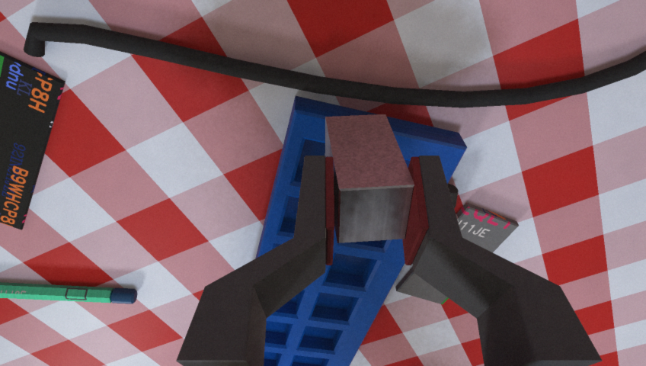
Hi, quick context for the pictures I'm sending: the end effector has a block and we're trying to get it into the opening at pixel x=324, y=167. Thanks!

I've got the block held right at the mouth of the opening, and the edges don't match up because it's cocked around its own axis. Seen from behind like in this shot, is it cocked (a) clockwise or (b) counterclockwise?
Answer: b
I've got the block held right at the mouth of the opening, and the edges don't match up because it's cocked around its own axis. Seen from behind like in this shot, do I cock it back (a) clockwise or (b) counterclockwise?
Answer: a
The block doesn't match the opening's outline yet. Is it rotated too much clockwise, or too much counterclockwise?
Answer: It's rotated too much counterclockwise.
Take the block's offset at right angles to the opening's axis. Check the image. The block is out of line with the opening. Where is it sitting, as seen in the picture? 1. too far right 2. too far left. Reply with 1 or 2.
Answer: 1
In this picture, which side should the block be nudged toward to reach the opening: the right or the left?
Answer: It should be nudged toward the left.
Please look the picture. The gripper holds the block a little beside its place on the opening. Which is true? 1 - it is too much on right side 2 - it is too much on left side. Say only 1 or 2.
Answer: 1
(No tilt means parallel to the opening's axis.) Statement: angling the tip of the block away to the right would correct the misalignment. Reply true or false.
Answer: true
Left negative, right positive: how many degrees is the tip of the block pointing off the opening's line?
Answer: -3°
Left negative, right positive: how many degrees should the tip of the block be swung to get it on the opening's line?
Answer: 3°
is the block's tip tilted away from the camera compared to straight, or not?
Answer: no
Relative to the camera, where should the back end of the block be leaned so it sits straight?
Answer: Toward the camera
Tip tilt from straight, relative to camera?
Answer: 2° toward the camera.
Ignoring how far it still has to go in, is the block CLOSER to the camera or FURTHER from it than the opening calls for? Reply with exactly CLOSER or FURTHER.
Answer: CLOSER
